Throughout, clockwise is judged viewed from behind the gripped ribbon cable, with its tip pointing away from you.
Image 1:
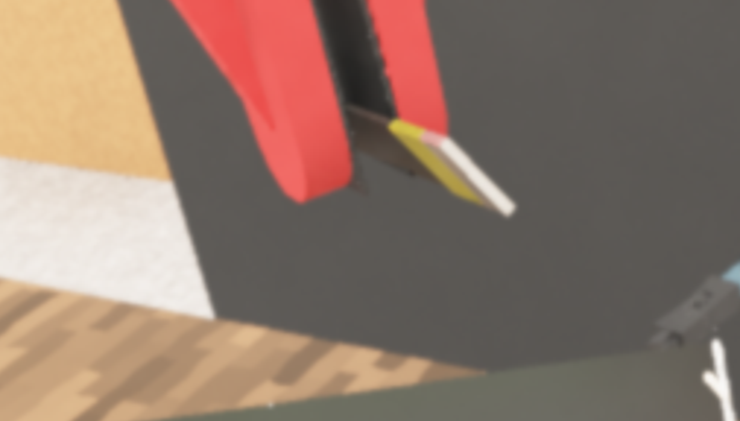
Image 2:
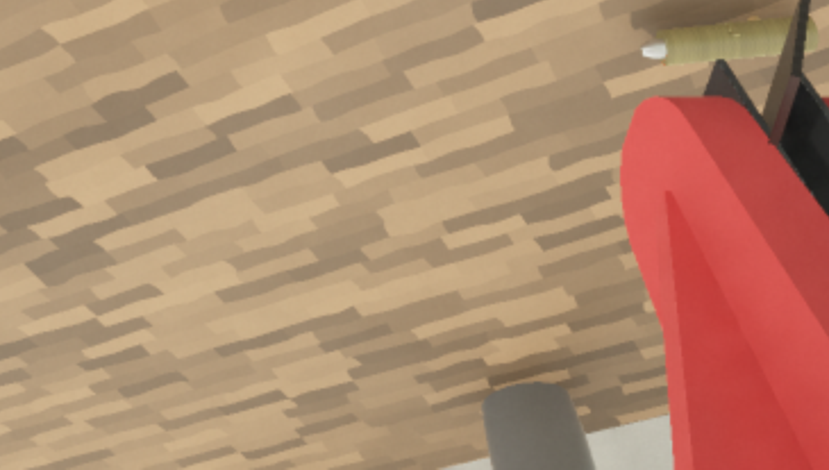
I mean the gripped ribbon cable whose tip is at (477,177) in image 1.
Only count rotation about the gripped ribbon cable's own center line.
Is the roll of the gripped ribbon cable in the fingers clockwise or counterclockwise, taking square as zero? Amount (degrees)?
29° clockwise
